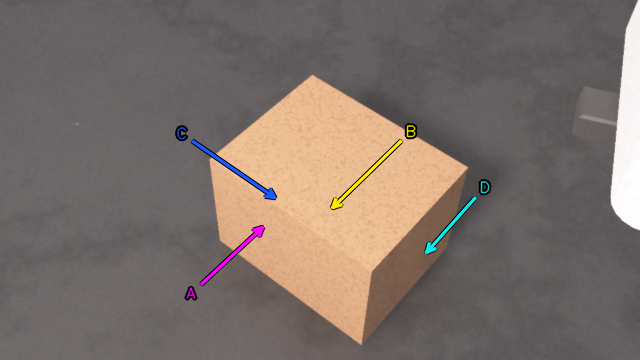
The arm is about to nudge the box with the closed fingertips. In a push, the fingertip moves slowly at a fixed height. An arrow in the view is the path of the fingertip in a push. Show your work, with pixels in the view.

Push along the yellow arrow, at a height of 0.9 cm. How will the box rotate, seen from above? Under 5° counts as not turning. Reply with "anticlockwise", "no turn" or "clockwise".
Center of mass: (336, 206)
Path: (400, 141) to (332, 207)
Looking along the push, its line passes 0.9 cm right of the center of mass.
Pushing on the right turns it counterclockwise.
Answer: anticlockwise
